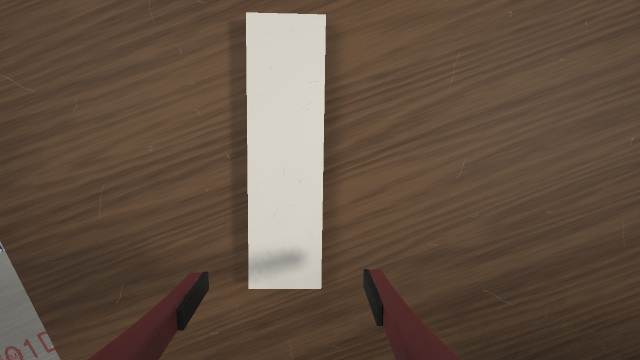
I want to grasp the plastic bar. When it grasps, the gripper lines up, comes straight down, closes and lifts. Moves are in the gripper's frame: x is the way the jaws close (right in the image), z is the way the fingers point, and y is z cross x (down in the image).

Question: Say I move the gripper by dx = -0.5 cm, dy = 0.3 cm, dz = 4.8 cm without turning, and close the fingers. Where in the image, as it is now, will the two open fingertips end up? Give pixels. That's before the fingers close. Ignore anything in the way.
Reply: [222, 251] and [341, 249]

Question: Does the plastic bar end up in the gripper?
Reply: Yes
